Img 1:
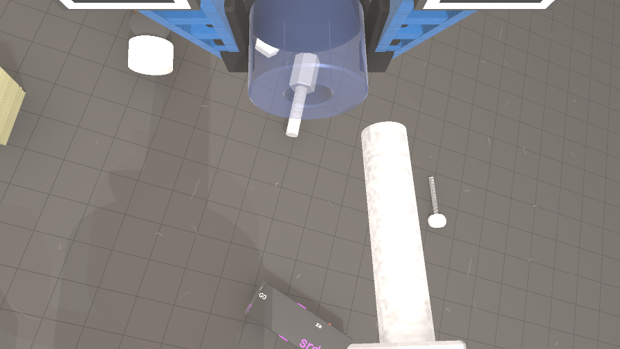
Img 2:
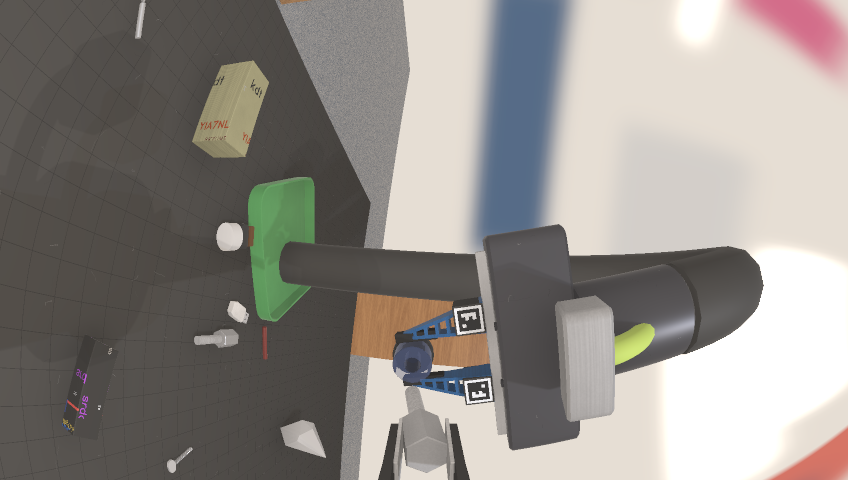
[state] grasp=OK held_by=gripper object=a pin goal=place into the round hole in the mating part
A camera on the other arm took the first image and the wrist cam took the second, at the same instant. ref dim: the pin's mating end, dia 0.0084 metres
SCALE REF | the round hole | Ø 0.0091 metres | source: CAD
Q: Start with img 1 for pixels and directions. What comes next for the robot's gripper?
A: Swing the pin's back end 7° away from the camera, pivoting on its tip. Shift the pin 13.8 mm left and 3.5 mm towards the camera. Then push it straight in.
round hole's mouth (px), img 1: [308, 96]
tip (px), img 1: [383, 132]
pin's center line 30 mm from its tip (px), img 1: [402, 297]
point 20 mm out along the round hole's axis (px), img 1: [310, 200]
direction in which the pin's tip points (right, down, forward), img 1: [-0.03, -0.92, 0.38]
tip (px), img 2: [412, 392]
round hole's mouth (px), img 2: [412, 365]
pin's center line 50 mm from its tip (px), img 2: [423, 440]
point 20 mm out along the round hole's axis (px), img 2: [410, 379]
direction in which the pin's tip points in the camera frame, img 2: [-0.12, 0.01, 0.99]
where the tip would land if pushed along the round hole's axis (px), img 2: [412, 387]
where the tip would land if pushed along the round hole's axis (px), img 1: [381, 99]

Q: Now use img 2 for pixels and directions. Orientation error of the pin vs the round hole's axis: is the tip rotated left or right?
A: left
